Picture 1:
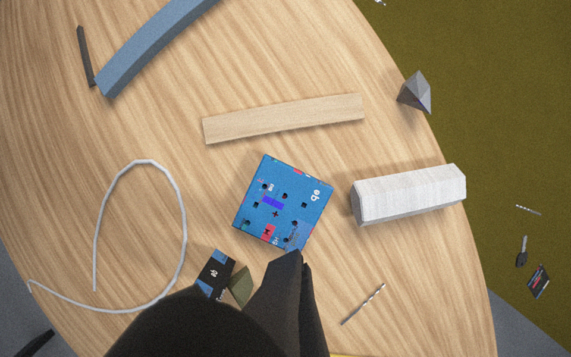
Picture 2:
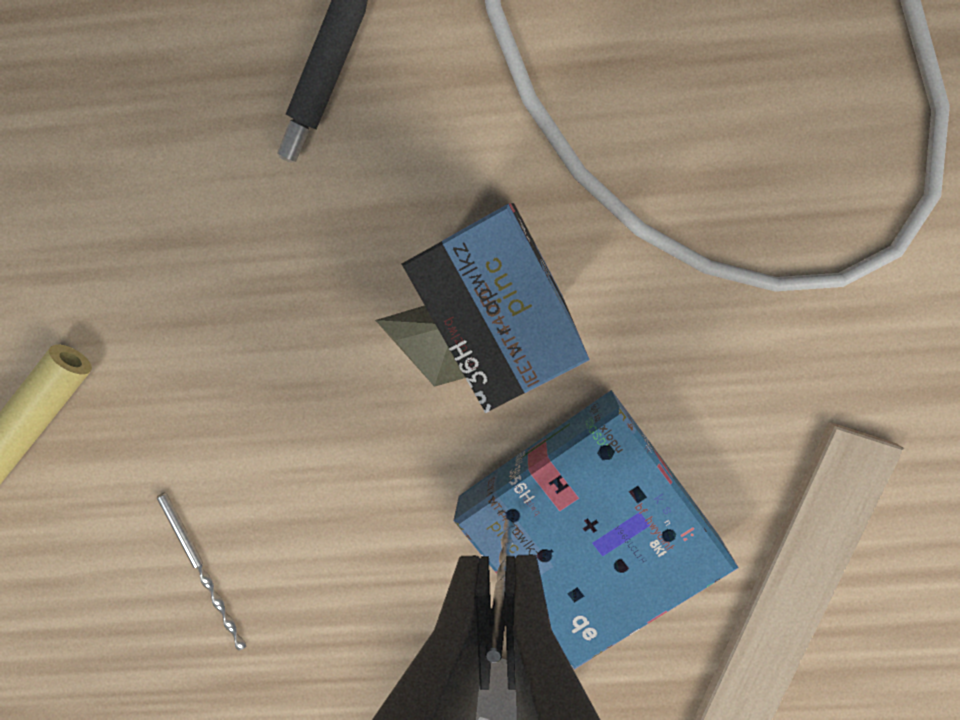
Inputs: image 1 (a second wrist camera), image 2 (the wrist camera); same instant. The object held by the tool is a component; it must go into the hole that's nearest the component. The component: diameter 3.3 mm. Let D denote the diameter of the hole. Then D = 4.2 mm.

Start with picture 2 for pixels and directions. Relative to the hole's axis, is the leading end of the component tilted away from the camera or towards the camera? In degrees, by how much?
towards, 0.4°

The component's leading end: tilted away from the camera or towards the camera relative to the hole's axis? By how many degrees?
towards, 0.4°

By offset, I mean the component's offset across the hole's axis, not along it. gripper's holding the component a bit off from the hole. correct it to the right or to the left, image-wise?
to the right

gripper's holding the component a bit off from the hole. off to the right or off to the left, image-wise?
to the left

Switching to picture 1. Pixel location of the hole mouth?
[285, 240]

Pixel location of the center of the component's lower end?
[286, 243]

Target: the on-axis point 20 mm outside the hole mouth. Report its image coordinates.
[286, 250]

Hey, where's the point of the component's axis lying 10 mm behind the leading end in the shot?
[286, 249]

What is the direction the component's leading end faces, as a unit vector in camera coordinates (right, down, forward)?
[-0.04, -0.17, 0.98]

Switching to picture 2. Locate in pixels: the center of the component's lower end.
[509, 524]

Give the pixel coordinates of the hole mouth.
[512, 515]

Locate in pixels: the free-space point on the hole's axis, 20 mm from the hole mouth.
[511, 549]

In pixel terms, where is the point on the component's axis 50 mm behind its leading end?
[496, 632]

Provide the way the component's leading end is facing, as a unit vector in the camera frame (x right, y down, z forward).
[0.08, -0.24, 0.97]

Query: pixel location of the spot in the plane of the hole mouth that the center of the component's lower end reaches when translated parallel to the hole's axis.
[510, 515]

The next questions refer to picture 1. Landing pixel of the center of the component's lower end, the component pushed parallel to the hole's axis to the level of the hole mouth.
[286, 241]
